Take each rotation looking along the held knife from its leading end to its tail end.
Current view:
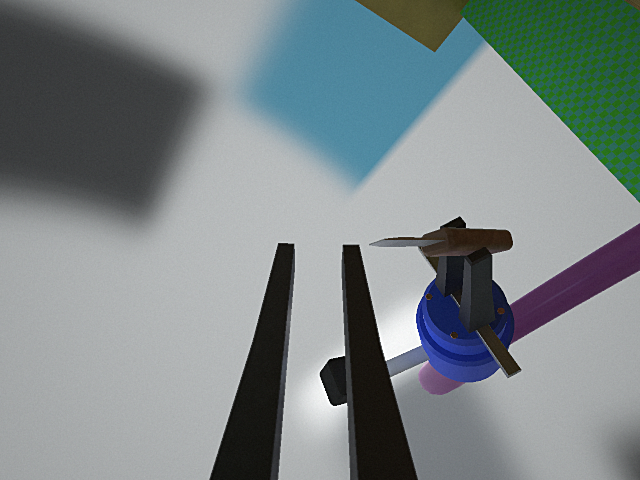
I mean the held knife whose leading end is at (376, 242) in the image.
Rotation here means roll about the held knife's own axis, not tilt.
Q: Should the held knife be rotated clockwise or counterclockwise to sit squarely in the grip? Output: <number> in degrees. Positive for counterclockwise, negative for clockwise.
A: 29.8
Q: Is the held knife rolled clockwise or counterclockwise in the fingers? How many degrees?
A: clockwise, 29.8°
